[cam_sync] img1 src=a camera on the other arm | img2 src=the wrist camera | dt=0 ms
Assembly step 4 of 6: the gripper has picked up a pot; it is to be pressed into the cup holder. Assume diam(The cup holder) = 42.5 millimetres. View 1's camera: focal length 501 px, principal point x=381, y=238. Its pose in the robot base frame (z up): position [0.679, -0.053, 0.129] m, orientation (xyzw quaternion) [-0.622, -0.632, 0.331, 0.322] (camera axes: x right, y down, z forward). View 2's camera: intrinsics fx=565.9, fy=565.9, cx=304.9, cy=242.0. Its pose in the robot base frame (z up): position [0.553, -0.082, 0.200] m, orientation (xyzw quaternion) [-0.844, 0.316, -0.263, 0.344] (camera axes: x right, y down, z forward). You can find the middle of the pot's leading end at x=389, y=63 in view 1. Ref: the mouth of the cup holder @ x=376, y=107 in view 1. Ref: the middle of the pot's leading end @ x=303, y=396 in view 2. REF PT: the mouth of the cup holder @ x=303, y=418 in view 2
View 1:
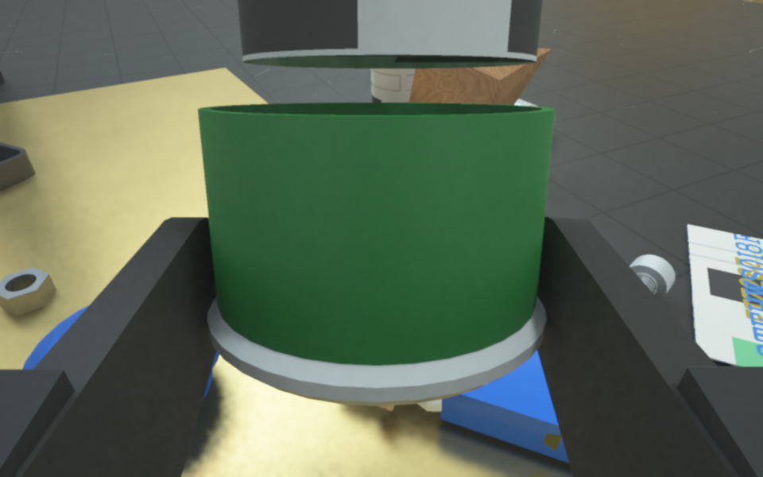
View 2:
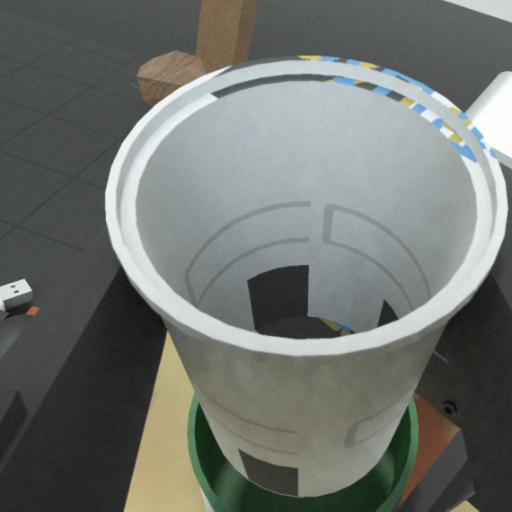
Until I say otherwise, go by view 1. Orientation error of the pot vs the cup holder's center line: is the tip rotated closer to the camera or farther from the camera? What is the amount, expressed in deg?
0°
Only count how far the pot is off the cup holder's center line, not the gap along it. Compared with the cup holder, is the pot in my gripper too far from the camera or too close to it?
It's too close to the camera.
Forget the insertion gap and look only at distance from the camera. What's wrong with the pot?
Too close to the camera.
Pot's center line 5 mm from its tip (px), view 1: x=389, y=21
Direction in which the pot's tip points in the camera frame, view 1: [0.00, 0.96, 0.29]
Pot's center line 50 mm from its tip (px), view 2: x=305, y=240
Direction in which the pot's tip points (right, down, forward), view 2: [-0.01, 0.60, 0.80]
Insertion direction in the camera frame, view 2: [-0.01, 0.60, 0.80]
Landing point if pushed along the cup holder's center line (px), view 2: x=303, y=407
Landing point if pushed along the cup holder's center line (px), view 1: x=388, y=107
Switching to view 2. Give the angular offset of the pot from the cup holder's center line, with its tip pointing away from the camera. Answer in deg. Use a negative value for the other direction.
0
